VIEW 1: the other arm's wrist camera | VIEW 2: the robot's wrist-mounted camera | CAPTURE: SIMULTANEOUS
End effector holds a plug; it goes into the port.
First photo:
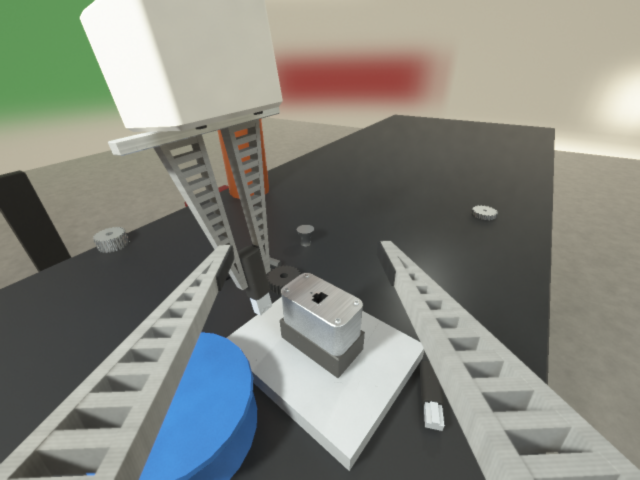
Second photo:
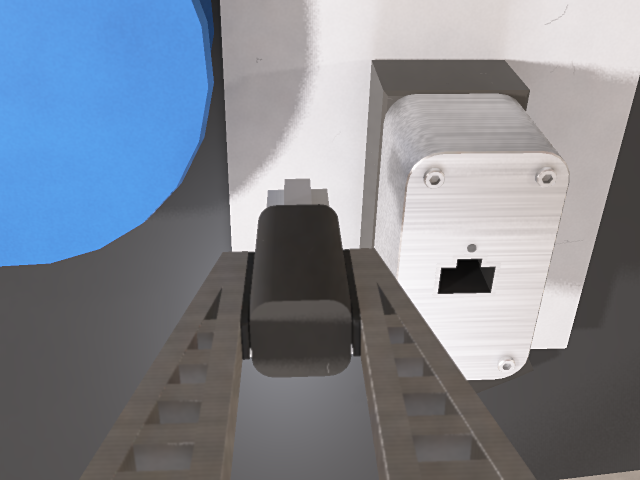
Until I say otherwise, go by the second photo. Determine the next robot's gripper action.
Swing the plug's tail end 8° away from the viewer, pivoting on its tip. Shift the plug 29.7 mm to the right and 31.4 mm away from the viewer. Then push it straight in.
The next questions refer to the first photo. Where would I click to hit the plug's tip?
[263, 309]
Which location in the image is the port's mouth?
[319, 297]
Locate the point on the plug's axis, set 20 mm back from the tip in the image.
[257, 287]
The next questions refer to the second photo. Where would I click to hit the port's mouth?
[466, 280]
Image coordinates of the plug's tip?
[297, 204]
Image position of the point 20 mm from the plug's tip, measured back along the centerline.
[298, 248]
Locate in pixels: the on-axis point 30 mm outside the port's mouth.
[504, 374]
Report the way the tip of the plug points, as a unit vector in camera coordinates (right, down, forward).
[-0.04, -0.42, 0.91]
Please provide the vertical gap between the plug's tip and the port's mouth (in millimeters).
3.0 mm
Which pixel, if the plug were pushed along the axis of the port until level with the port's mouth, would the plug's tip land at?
[297, 197]
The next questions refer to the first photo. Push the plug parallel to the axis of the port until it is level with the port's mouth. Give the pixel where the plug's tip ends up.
[264, 312]
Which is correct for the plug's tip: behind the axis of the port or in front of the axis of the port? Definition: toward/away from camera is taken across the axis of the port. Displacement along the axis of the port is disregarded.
In front
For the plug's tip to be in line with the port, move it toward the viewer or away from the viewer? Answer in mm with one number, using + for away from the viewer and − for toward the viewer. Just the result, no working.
9.4
